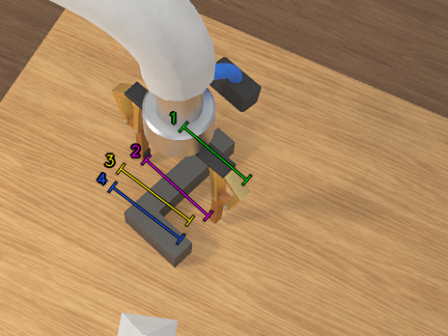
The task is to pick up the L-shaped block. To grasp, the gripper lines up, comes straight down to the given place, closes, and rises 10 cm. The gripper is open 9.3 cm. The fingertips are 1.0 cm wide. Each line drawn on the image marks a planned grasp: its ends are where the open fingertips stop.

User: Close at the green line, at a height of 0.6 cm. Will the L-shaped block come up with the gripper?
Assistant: Yes.
